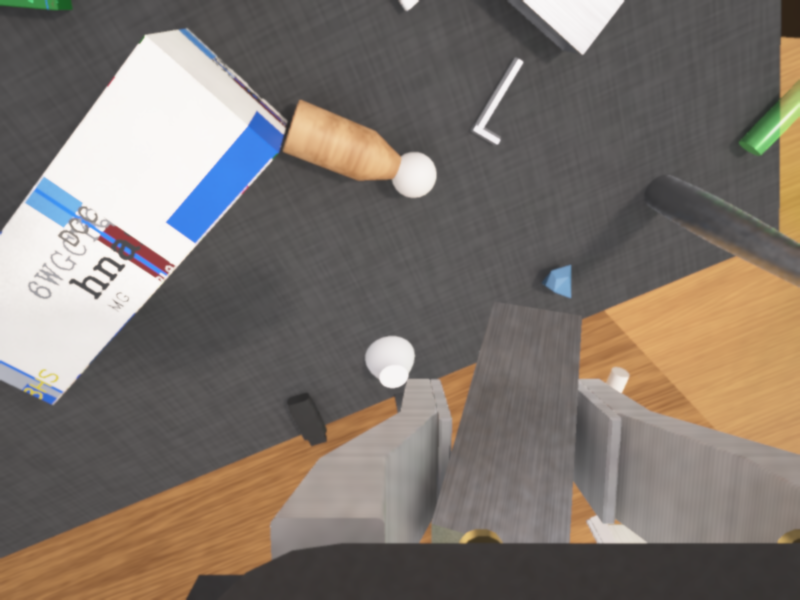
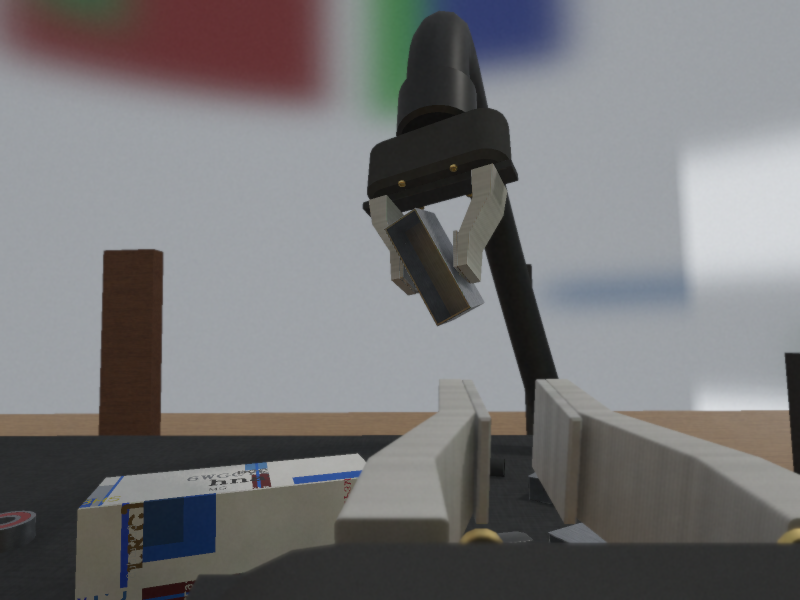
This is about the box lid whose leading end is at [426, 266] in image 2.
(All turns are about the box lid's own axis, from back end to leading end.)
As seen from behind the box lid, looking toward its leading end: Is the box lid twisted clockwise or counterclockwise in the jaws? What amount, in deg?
19 deg clockwise

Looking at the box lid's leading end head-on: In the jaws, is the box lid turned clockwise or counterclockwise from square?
Counterclockwise

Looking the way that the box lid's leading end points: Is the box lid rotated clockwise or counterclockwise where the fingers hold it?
Clockwise

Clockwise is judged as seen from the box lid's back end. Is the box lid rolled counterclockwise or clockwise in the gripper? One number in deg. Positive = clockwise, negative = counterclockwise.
19

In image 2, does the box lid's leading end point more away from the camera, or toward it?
Toward
